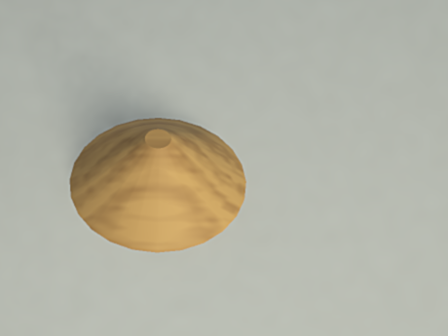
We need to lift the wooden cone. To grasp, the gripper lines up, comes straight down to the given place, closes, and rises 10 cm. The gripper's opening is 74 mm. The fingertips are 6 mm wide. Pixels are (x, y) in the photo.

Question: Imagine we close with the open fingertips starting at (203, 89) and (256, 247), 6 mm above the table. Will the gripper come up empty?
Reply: Yes.
